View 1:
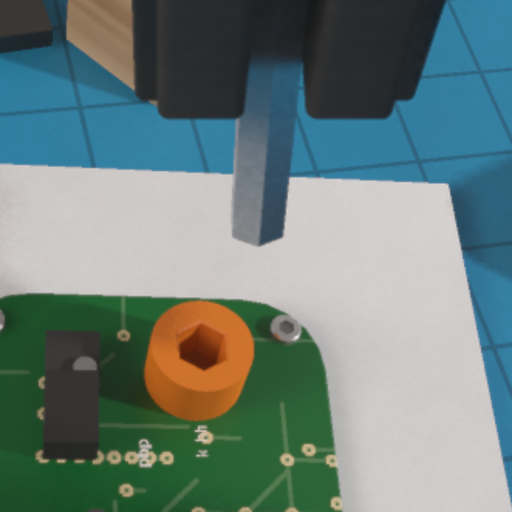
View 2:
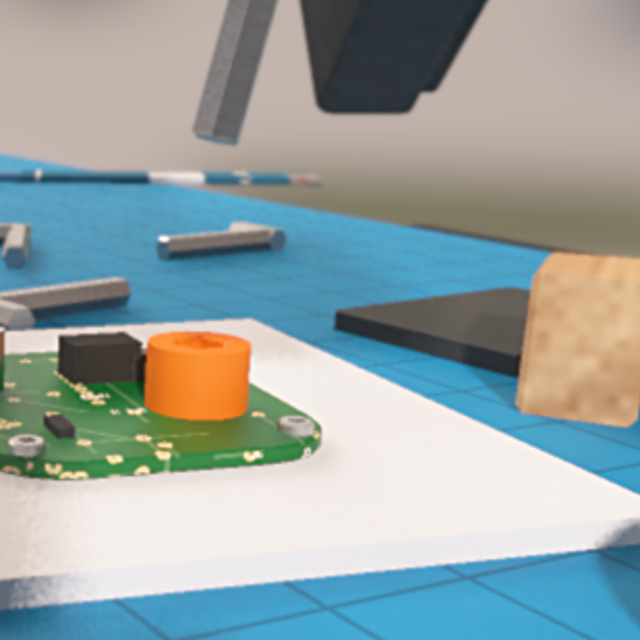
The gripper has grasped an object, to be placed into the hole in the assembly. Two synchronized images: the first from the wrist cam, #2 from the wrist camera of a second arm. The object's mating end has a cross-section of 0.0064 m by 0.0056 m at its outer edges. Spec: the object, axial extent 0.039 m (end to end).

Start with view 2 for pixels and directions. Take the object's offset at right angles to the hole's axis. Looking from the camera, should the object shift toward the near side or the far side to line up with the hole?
Far side

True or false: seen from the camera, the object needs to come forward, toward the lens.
False

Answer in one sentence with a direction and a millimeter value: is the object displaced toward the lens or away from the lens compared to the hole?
It is displaced 2.1 mm toward the lens.

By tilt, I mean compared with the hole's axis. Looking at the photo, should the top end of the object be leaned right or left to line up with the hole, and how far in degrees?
Left, 12.2°

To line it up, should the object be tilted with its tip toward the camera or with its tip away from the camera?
Tilt it 12.1° with its tip away from the camera.
